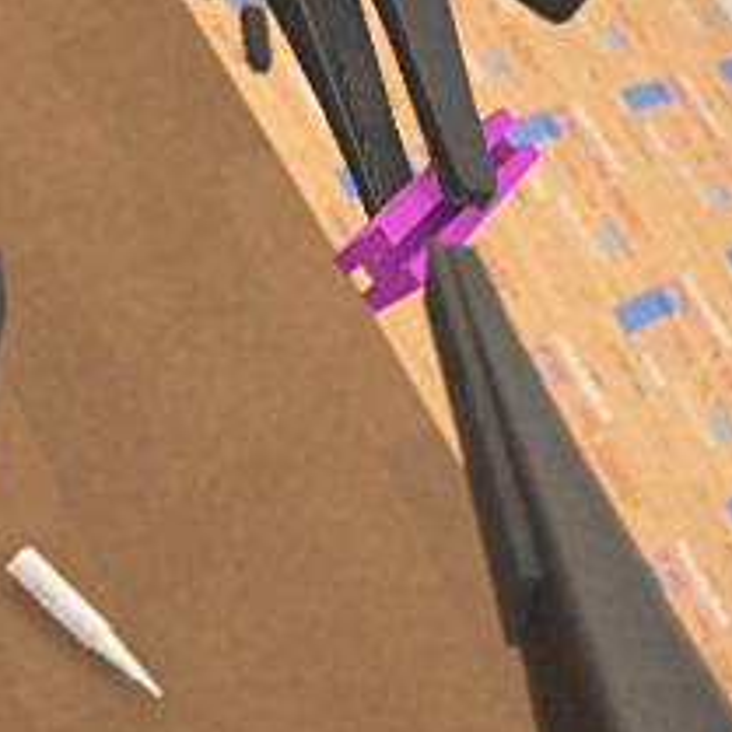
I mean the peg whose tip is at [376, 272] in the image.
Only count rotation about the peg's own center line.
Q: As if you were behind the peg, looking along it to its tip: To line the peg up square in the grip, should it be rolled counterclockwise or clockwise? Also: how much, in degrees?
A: clockwise, 13°
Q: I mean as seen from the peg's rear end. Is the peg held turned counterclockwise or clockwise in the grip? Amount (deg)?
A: counterclockwise, 13°
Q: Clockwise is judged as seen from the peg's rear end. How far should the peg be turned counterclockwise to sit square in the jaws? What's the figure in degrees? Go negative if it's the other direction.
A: -13
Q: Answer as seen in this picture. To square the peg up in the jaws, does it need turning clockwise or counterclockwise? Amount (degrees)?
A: counterclockwise, 13°
